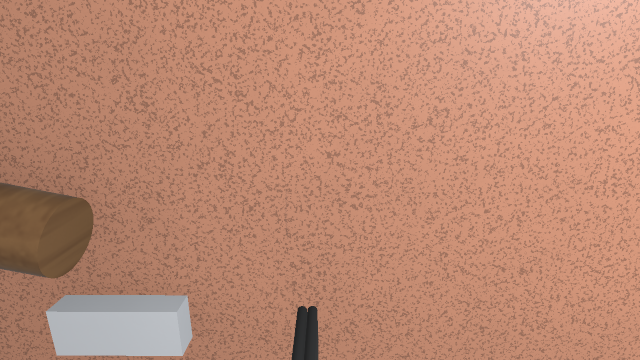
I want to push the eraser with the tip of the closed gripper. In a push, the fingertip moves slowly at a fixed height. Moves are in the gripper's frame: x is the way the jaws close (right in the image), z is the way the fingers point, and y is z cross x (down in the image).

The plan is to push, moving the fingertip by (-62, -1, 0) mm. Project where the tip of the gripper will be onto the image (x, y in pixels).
(164, 328)

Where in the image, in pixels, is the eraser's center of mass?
(122, 324)

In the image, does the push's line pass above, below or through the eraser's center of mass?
Through it

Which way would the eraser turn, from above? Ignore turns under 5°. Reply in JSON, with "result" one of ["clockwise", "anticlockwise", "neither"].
{"result": "neither"}
